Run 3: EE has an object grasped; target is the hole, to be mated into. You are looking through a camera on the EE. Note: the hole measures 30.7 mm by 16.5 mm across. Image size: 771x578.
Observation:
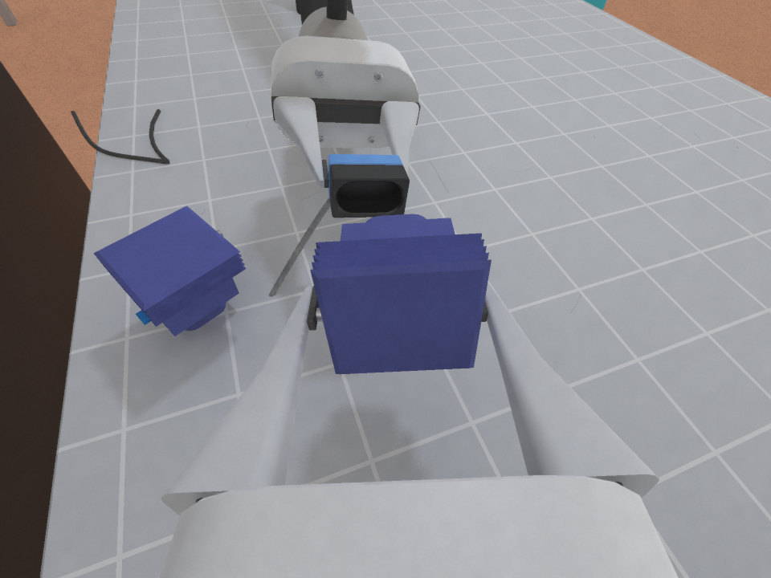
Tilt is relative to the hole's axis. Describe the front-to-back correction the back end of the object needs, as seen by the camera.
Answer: Leaning away from the camera
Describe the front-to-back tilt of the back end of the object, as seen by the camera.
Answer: Leaning toward the camera
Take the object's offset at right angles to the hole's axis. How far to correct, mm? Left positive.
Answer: 6.9 mm
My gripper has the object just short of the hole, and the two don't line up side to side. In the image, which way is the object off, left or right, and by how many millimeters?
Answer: Right, 6.9 mm
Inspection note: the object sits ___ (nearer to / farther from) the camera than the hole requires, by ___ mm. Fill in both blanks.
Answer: Farther from, 2.9 mm
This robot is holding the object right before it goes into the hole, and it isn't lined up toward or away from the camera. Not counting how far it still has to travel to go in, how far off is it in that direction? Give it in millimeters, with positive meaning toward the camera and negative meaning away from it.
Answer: -2.9 mm
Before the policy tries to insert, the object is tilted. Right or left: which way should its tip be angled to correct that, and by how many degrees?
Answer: Left, 8 degrees
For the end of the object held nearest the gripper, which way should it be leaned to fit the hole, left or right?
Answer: right
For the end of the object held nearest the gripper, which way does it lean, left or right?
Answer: left
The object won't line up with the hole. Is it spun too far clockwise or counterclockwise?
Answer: It's spun 9° too far counterclockwise.
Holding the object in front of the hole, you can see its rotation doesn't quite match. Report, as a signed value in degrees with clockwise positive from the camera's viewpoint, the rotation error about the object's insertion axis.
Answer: -9 degrees
